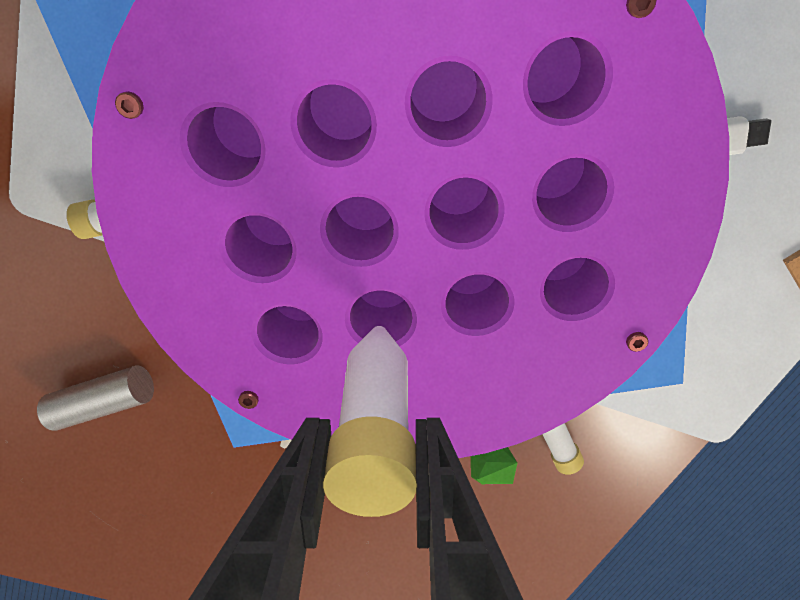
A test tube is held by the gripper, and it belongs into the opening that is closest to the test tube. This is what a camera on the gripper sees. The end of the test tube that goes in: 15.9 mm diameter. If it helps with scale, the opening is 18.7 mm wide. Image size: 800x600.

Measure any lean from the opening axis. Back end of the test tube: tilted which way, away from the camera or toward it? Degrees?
Away from the camera, 4°

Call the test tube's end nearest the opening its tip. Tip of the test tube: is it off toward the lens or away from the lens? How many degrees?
Toward the lens, 4°

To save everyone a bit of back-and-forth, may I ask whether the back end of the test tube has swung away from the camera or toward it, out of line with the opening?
Away
